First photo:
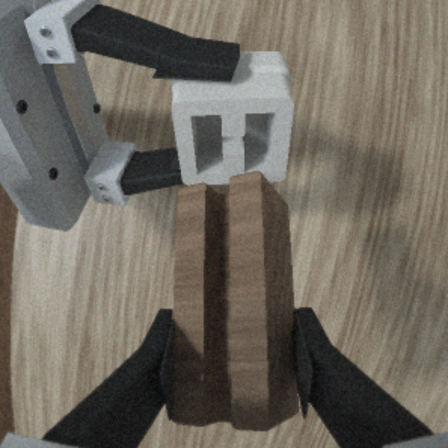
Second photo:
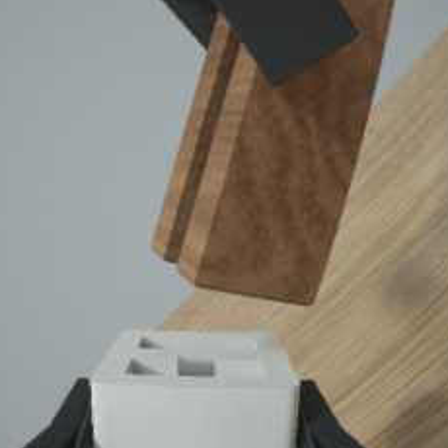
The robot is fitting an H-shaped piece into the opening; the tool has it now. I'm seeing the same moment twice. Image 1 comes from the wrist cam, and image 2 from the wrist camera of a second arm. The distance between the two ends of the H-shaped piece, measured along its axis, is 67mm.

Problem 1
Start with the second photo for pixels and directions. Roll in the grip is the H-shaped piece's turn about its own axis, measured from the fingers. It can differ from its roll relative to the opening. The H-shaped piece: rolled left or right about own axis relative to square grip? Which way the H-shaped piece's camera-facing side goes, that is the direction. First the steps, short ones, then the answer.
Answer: Across its tip, its midline runs from (172, 267) to (275, 287)
Square in the fingers, that would run from (169, 262) to (283, 294)
So it's rolled about 24° right
=> Right
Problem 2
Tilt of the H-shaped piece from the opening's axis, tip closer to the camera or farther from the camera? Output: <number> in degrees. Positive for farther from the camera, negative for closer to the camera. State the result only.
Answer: 2
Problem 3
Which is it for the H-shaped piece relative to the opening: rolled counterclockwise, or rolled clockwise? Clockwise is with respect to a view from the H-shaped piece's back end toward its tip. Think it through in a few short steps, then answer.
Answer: Across its tip, its midline runs from (172, 267) to (275, 287)
Matched to the opening, that would run from (169, 262) to (283, 294)
So it's rolled about 24° counterclockwise
=> Counterclockwise
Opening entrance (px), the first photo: (233, 145)
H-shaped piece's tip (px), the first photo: (236, 195)
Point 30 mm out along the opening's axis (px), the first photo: (238, 219)
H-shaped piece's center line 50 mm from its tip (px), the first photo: (238, 361)
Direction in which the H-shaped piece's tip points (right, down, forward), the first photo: [-0.02, -0.89, 0.46]
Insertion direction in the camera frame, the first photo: [-0.06, -0.73, 0.68]
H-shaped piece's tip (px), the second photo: (227, 278)
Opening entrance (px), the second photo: (197, 354)
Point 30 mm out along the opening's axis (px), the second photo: (198, 210)
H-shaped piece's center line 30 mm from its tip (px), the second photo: (268, 135)
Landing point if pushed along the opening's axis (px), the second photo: (225, 355)
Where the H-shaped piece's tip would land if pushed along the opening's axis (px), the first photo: (233, 158)
